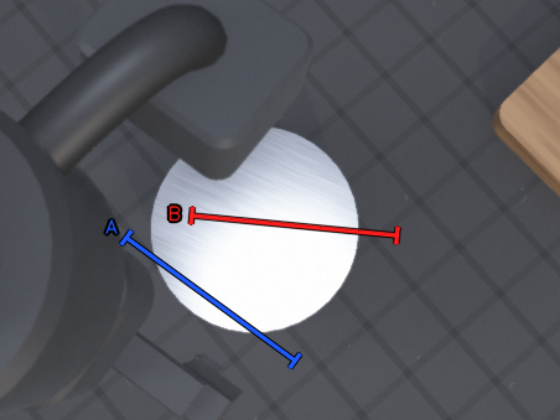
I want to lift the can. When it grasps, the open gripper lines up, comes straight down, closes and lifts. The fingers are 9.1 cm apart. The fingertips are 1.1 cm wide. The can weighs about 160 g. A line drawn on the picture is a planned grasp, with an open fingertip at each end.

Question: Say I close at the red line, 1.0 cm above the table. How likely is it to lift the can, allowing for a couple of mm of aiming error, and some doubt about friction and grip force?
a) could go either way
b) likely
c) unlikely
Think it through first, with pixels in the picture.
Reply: Open fingertips: (191, 215) and (397, 235)
Way in: a finger hits the can at (178, 218).
Answer: c
